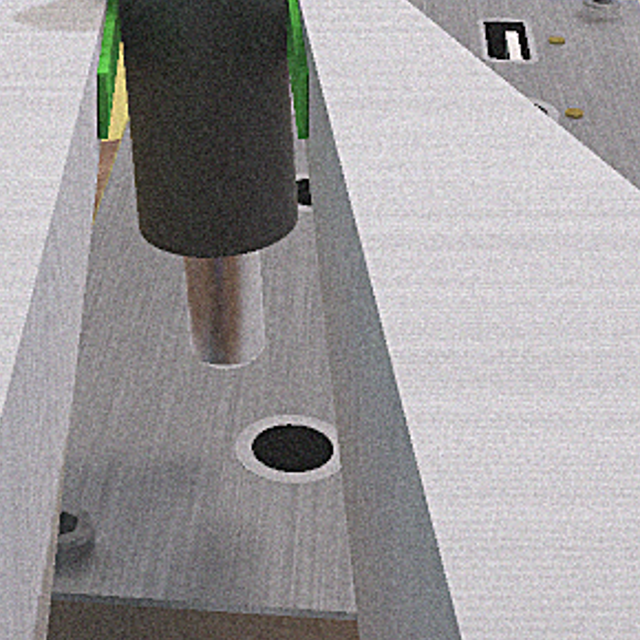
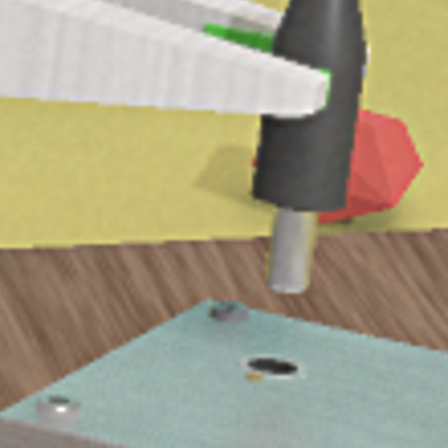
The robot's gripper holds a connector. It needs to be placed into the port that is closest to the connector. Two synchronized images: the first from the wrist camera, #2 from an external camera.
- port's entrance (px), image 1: (292, 448)
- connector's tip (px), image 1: (228, 354)
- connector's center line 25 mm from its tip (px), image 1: (204, 36)
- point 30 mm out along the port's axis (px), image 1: (298, 77)
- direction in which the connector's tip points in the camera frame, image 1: [0.07, 0.96, 0.28]
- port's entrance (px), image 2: (272, 366)
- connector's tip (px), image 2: (285, 289)
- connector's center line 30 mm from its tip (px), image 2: (319, 44)
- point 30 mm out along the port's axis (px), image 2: (300, 124)
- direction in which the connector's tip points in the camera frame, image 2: [-0.12, 0.96, 0.24]
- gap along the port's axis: 8.4 mm
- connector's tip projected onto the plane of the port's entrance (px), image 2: (278, 355)
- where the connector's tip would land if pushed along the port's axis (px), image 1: (228, 454)
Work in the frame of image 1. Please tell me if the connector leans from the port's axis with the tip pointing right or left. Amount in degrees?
right, 4°
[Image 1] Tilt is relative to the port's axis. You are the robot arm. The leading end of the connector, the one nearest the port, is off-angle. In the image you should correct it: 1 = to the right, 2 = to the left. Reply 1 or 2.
2
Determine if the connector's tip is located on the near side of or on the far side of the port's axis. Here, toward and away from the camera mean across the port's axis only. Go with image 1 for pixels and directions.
near side
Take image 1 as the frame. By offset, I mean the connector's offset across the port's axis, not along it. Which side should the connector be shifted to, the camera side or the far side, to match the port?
The far side, 1.0 mm.
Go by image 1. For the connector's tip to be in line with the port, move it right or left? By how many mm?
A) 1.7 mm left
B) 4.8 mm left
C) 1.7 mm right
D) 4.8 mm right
D
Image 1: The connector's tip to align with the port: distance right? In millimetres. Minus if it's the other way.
4.8
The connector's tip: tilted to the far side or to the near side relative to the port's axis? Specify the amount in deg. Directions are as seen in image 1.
0°
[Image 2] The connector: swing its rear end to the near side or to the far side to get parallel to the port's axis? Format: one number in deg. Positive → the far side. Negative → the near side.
-4
